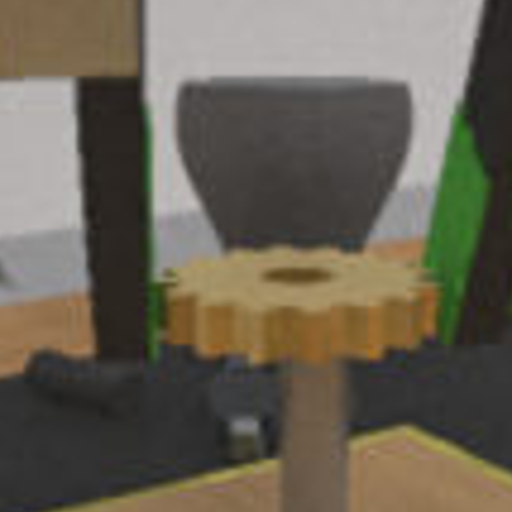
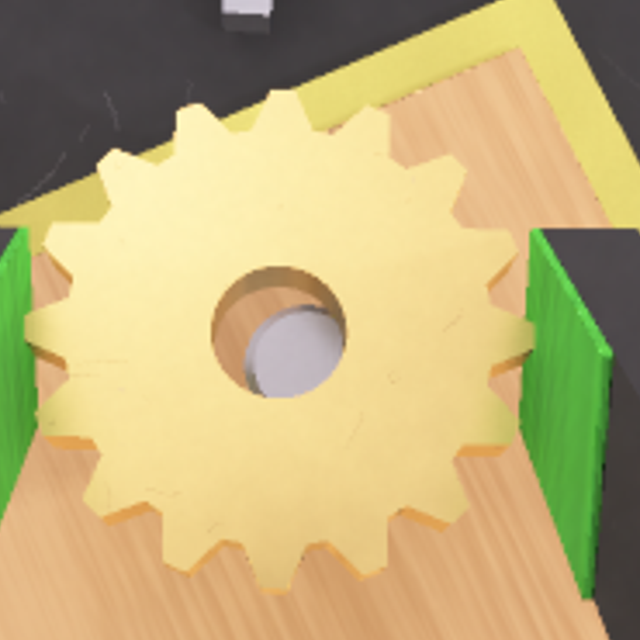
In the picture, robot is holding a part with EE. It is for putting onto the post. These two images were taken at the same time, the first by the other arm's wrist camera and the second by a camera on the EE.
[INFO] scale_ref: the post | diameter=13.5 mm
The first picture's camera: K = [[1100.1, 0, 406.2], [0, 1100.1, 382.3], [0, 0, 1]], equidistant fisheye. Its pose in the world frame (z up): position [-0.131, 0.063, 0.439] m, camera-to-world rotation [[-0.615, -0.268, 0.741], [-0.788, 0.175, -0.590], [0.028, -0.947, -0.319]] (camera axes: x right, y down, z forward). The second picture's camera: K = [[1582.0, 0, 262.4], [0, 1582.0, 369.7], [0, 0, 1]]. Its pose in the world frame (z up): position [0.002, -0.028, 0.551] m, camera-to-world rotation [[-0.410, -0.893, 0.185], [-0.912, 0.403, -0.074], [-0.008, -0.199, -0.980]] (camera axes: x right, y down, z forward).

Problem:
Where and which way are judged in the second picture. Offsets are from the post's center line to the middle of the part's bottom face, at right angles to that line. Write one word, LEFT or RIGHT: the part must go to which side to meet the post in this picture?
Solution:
RIGHT
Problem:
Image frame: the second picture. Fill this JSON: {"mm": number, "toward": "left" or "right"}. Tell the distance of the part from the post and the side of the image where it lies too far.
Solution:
{"mm": 3.1, "toward": "left"}
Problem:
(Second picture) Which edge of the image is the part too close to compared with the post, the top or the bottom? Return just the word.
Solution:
top
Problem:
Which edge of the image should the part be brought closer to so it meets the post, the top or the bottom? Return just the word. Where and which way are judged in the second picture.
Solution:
bottom
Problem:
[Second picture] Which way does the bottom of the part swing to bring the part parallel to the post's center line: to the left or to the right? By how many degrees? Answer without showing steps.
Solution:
0°
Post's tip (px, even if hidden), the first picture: (315, 324)
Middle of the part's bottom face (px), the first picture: (297, 321)
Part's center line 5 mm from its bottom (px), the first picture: (297, 295)
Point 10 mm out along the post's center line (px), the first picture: (315, 271)
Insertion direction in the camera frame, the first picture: [-0.03, 0.95, 0.32]
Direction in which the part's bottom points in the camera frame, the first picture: [-0.03, 0.95, 0.32]
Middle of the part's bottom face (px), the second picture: (278, 349)
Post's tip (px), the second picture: (307, 363)
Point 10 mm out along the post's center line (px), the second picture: (309, 343)
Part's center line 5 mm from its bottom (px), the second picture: (278, 339)
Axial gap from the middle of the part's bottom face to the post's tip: 0.1 mm
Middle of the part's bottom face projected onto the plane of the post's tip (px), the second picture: (278, 350)
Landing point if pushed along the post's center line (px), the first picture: (297, 322)
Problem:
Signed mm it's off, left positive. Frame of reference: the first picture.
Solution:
3.3 mm
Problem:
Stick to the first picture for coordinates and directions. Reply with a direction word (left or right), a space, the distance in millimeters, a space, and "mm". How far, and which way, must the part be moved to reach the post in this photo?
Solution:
right 3.3 mm
